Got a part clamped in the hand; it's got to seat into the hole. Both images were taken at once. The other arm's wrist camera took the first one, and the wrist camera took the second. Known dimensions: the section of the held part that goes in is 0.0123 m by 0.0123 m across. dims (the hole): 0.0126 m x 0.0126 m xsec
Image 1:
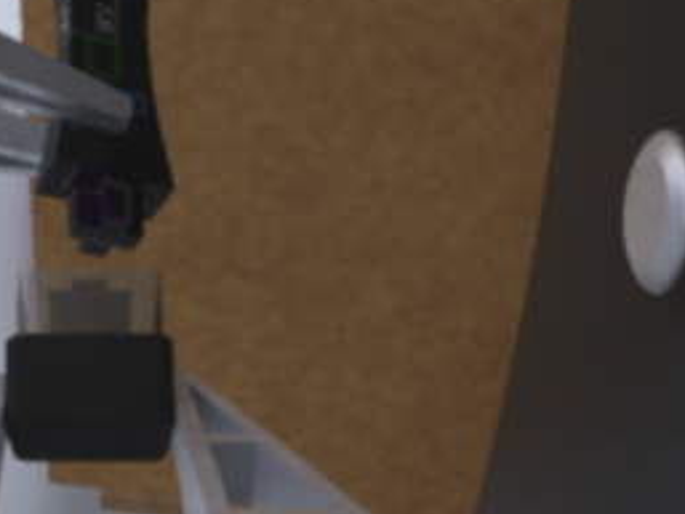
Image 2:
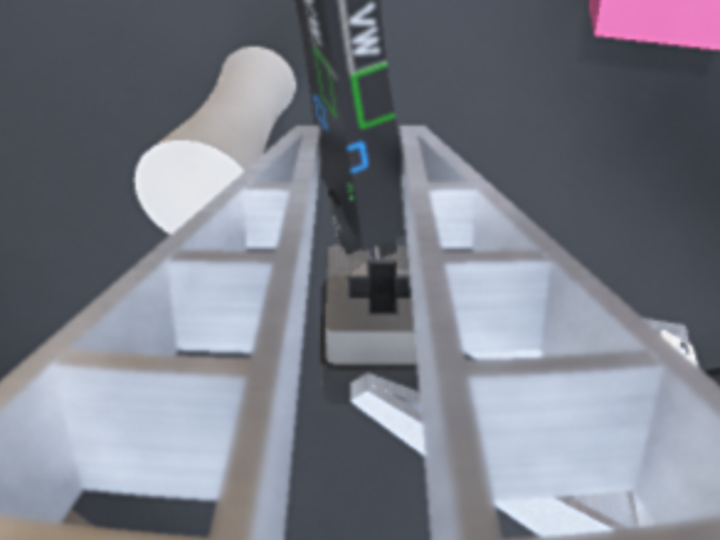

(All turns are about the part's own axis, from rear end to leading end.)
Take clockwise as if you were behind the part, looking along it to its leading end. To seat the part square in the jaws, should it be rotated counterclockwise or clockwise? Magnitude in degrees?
clockwise, 23 degrees

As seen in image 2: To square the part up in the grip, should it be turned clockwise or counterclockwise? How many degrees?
clockwise, 23 degrees
